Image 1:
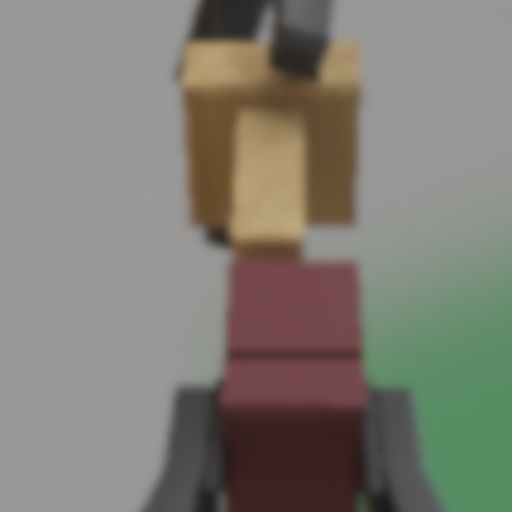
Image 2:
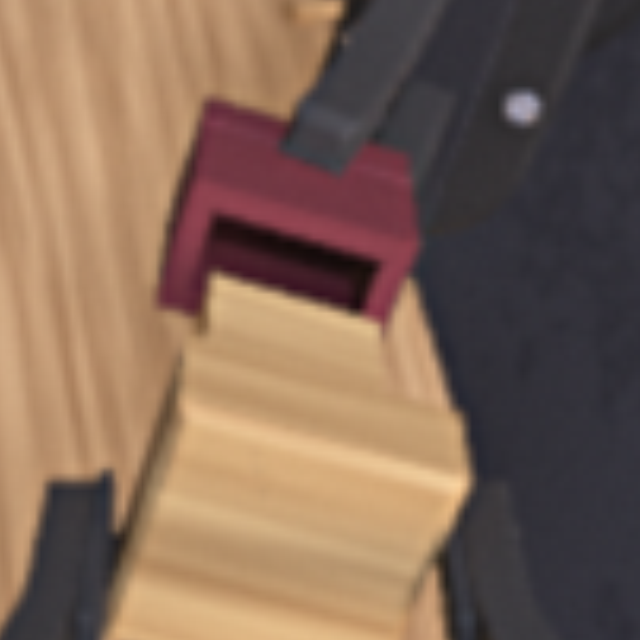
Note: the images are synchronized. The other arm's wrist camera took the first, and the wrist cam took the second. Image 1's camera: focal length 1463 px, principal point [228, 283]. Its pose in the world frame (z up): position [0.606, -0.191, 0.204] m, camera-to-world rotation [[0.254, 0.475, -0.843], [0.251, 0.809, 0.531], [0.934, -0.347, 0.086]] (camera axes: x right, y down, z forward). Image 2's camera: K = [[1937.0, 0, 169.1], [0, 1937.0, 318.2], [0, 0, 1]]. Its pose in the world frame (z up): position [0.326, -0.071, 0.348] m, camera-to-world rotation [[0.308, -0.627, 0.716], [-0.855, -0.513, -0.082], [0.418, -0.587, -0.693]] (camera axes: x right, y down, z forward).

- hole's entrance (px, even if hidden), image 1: [293, 335]
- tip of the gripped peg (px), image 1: [268, 293]
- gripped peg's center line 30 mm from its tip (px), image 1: [272, 148]
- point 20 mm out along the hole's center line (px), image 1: [293, 228]
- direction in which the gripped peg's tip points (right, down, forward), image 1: [-0.03, 0.65, -0.76]
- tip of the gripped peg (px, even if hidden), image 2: [282, 334]
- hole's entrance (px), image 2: [284, 276]
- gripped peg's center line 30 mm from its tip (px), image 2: [278, 503]
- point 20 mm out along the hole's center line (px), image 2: [282, 374]
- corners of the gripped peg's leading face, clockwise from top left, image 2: [216, 278], [371, 324], [346, 388], [194, 343]
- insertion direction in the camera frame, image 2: [0.06, -0.46, 0.89]
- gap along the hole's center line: 6.4 mm
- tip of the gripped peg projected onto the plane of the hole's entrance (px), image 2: [283, 304]
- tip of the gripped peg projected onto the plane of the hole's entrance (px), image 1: [268, 329]
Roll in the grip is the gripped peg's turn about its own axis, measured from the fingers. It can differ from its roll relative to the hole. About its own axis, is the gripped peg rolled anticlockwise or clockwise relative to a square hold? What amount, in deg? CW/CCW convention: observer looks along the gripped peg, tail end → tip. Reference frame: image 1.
clockwise, 18°
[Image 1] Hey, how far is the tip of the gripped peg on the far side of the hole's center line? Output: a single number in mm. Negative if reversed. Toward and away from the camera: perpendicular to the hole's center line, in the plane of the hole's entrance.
-0.8
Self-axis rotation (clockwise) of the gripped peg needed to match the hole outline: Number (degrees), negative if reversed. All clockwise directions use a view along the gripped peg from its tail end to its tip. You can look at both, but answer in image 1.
0
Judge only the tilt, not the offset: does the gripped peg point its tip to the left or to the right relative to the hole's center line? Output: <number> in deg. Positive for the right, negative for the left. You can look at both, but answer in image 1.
0
